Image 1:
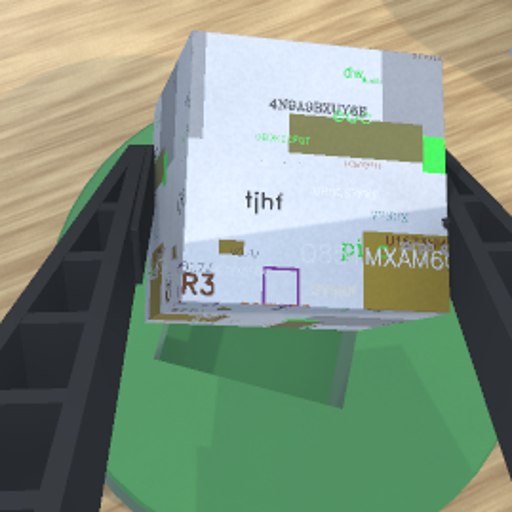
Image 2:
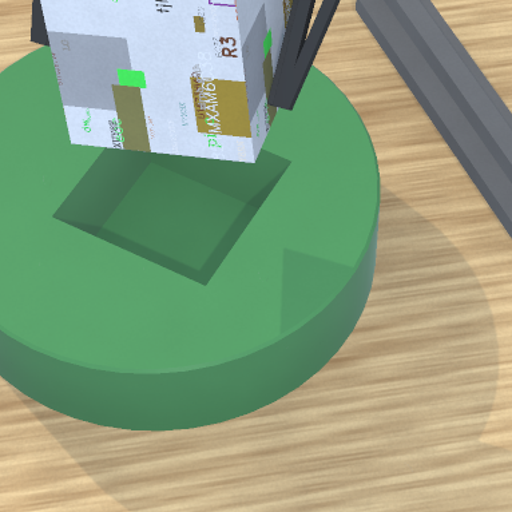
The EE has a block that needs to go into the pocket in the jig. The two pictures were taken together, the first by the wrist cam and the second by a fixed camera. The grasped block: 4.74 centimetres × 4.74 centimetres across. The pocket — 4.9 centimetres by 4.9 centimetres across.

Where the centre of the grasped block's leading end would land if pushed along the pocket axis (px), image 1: (237, 280)
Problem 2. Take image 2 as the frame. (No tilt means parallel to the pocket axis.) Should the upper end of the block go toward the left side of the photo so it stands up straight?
No
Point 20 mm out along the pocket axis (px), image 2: (168, 142)
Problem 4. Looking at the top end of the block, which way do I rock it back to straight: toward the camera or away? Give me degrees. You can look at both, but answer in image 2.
Toward the camera, 13°
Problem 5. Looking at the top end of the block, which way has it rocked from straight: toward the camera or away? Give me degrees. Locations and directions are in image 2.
Away from the camera, 13°
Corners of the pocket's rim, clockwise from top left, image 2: (143, 98), (292, 161), (205, 286), (51, 216)
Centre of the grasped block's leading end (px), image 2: (190, 97)
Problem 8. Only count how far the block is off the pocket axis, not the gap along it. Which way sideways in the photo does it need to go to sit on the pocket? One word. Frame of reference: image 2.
left
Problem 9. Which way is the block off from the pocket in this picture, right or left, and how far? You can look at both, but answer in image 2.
Right, 6.7 mm
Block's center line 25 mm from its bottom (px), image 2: (178, 12)
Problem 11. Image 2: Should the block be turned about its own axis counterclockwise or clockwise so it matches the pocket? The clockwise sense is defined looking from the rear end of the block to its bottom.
Clockwise
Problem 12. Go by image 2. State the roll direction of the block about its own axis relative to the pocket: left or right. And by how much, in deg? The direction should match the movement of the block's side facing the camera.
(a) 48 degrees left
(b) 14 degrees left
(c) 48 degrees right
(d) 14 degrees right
d
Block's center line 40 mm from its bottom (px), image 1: (306, 180)
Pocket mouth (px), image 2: (173, 188)
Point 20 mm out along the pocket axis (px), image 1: (279, 267)
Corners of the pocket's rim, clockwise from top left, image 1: (203, 186), (376, 231), (342, 409), (153, 358)
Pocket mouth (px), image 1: (269, 292)
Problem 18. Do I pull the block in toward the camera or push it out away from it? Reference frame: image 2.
Push it out away from the camera, 5.9 mm.
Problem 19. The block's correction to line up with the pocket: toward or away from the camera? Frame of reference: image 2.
Away
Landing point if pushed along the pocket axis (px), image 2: (198, 203)
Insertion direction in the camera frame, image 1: [-0.10, 0.45, 0.89]
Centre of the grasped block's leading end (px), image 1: (255, 218)
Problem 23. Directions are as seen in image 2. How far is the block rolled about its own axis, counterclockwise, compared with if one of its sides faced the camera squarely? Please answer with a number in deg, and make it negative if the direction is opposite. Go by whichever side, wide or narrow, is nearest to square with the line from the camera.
-22
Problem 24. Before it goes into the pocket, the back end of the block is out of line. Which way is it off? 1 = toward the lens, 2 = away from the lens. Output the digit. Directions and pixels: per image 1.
1
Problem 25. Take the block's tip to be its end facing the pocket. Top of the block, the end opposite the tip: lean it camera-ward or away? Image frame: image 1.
Away
